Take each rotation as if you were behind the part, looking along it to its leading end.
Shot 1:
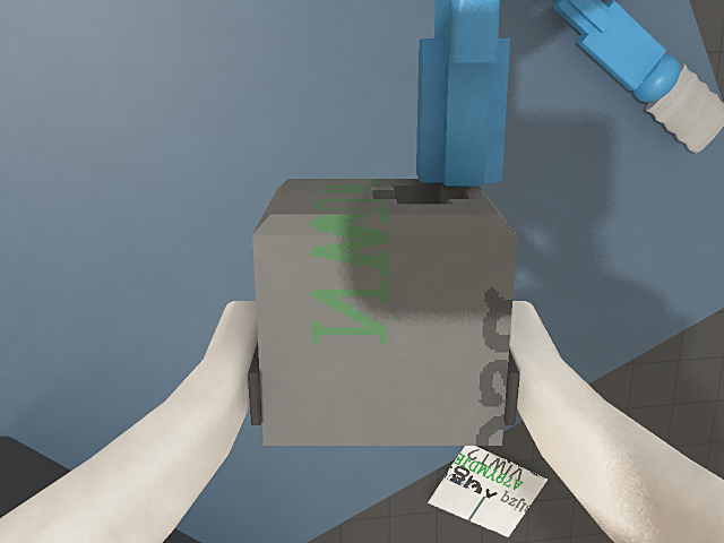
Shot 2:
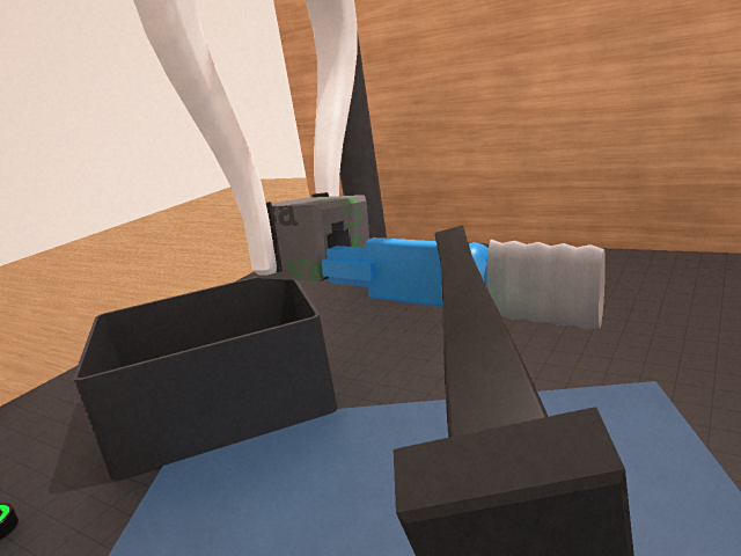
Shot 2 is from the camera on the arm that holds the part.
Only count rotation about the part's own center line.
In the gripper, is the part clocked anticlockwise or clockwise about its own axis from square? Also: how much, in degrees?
22° clockwise
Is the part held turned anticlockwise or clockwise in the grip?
Clockwise
